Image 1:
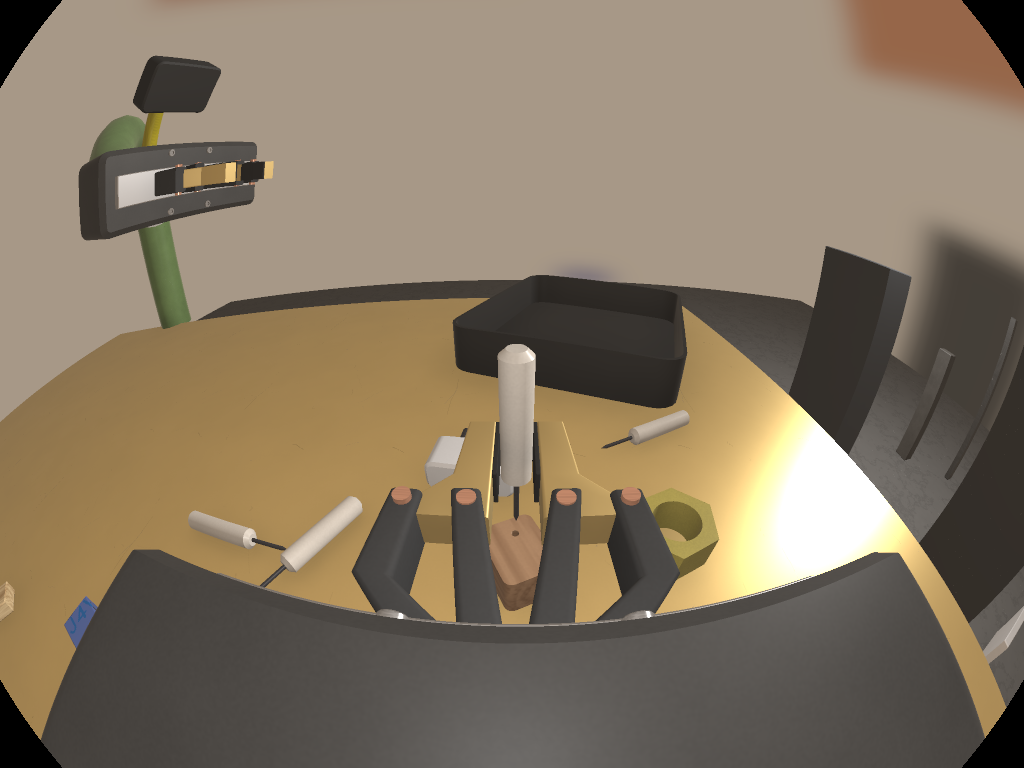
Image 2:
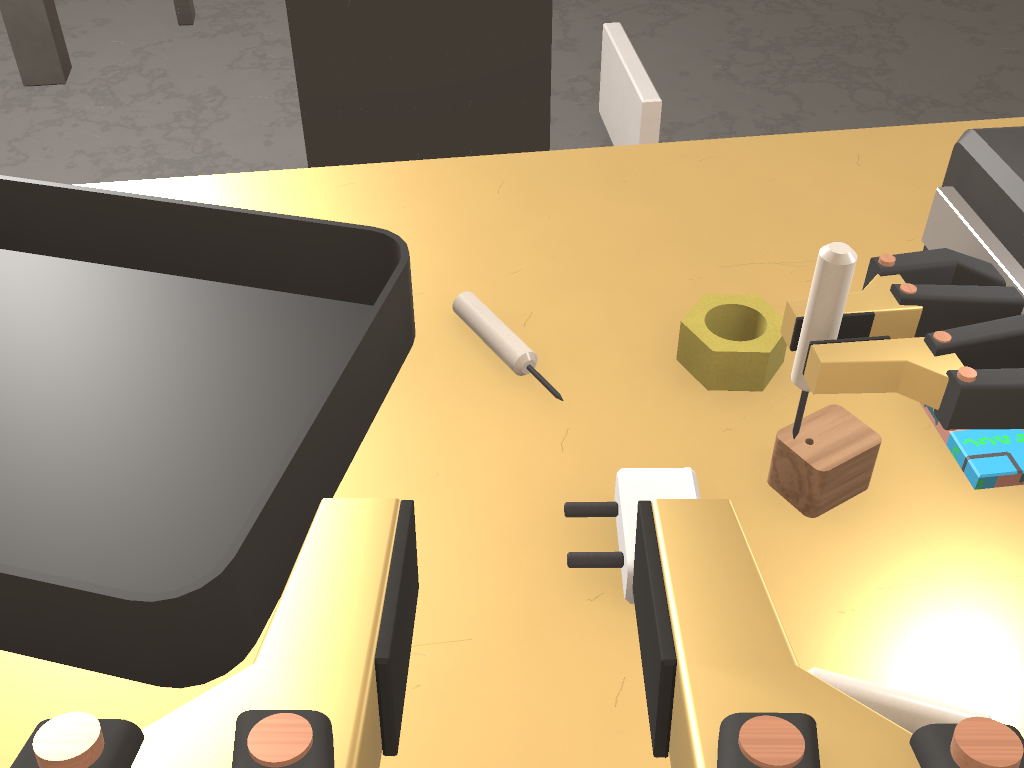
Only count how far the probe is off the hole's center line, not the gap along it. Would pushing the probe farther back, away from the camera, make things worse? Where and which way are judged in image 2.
No

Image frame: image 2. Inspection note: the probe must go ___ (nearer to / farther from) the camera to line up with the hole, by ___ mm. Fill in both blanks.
Farther from, 1.9 mm

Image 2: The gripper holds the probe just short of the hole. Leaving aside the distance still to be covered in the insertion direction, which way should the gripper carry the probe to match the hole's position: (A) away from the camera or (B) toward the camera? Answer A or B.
A

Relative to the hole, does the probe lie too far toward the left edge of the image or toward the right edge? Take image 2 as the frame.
It lies too far toward the left edge.

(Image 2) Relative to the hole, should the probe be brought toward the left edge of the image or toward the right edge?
It should be brought toward the right edge.

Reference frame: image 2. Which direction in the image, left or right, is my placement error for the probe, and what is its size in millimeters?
Left, 4.5 mm
